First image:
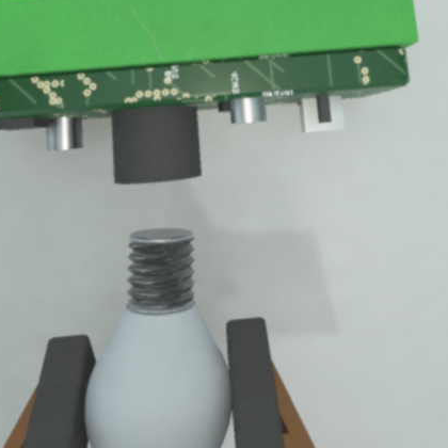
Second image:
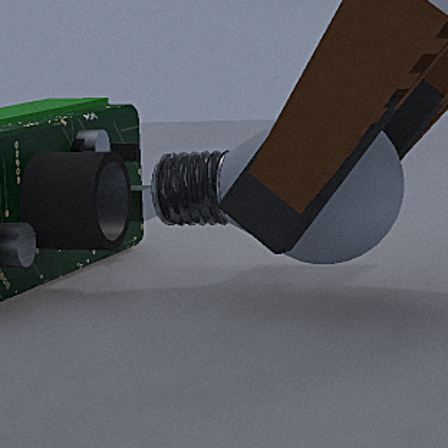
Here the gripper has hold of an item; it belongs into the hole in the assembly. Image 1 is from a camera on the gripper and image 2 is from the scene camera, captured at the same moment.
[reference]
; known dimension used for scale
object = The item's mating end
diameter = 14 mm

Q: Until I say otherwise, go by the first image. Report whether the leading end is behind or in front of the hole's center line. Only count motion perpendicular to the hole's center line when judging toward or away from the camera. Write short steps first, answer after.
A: The first image: leading end at (161, 232), hole at (158, 178)
The second image: leading end at (166, 189), hole at (112, 201)
Let g be the gap along the axis, d the offset away from the first image's camera, and s the offset to the right in the first image
s ≈ 0.0 mm
In the first image it looks 11.0 mm out along the axis: 1.0 g - 0.07 d = 11.0
In the second image it looks -2.3 mm across the axis (down is positive): 1.0 d + 0.02 s = -2.3
Solving: g = 10.8 mm, d = -2.3 mm
=> in front
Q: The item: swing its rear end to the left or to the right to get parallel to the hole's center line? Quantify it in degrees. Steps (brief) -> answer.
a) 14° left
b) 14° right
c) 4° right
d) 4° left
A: Leading end at (161, 232)
30 mm back along its center line: (160, 391)
If it were straight, that would be at (170, 388)
The difference has a component of 10.3 px to the left
At about 5.11 px/mm, that's 10.3 / 5.11 = 2.0 mm
Its rear end leans asin(2.0 / 30) = 4° that way, so its leading end points to the right
=> c
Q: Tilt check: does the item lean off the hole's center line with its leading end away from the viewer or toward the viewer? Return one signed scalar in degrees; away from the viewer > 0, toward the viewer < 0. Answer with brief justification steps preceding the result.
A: Leading end at (161, 232)
30 mm back along its center line: (160, 391)
If it were straight, that would be at (170, 388)
The difference has a component of 2.3 px toward the viewer
At about 2.54 px/mm, that's 2.3 / 2.54 = 0.9 mm
Its rear end leans asin(0.9 / 30) = 2° that way, so its leading end points away from the viewer
=> +2
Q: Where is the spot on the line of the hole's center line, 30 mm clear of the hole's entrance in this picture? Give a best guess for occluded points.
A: (166, 325)
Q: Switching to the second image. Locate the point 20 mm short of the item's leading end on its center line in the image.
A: (265, 186)
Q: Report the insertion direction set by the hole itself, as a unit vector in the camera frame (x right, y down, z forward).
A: [-0.91, 0.01, 0.41]
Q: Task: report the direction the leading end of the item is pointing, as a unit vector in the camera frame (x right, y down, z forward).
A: [-0.88, 0.04, 0.47]
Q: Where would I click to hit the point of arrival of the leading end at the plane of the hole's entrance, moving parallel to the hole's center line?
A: (112, 189)
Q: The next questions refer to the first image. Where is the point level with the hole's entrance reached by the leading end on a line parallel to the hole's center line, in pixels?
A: (158, 179)
